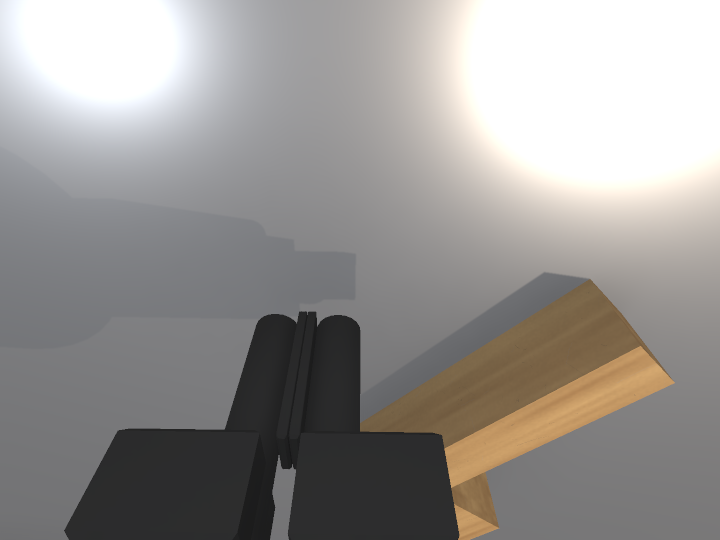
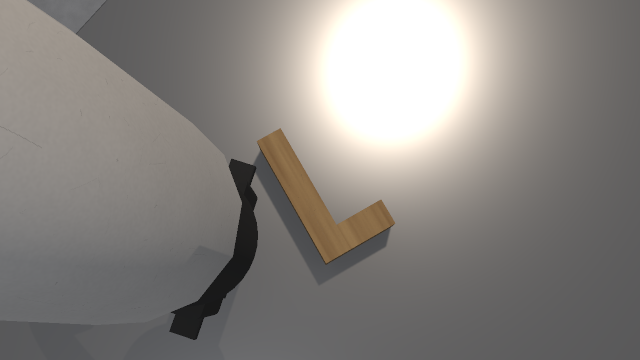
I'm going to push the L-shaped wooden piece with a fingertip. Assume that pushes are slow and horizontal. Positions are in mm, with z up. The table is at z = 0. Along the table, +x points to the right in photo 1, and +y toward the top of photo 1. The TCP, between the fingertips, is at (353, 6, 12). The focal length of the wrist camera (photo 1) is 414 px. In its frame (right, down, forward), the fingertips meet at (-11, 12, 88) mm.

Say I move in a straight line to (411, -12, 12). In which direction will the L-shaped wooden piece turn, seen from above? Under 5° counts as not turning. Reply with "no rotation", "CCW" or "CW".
CW
